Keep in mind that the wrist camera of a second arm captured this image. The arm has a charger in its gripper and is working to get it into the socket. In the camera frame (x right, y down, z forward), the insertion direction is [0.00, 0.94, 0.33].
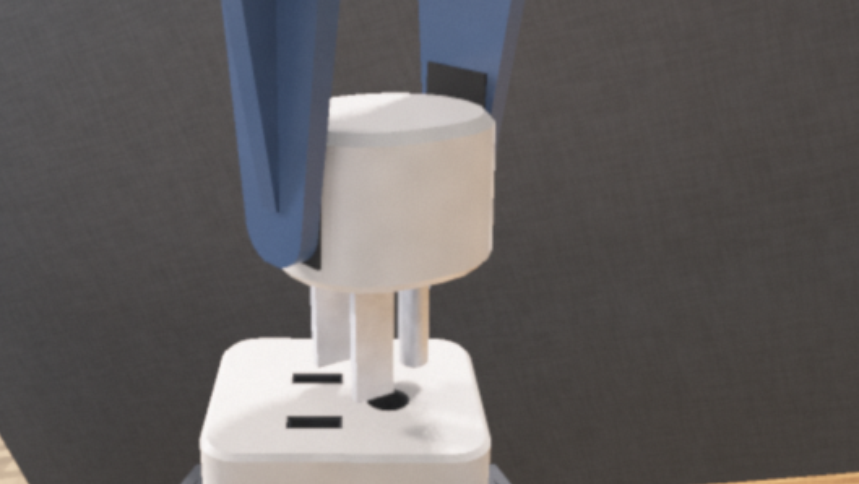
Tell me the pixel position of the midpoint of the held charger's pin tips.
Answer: (381, 371)
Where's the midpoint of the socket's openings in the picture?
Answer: (349, 399)
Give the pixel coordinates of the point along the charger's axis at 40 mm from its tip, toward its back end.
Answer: (379, 117)
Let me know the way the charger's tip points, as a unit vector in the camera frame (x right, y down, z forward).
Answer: [0.02, 0.96, 0.29]
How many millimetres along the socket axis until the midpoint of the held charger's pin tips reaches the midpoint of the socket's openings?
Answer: 3.0 mm
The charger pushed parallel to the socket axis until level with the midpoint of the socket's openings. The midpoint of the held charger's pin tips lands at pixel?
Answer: (381, 388)
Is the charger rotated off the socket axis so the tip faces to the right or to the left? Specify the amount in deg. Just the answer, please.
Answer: right, 1°
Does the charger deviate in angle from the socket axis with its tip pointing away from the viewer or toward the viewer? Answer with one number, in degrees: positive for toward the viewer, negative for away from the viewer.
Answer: 2
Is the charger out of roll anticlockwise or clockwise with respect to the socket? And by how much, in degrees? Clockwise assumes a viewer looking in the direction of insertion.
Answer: anticlockwise, 29°
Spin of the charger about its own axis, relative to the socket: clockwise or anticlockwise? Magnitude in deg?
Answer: anticlockwise, 29°
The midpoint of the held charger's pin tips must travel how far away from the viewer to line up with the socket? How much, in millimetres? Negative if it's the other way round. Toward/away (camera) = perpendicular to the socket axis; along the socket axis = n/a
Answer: -3.2
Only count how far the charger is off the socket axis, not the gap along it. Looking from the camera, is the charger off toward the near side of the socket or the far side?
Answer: Far side
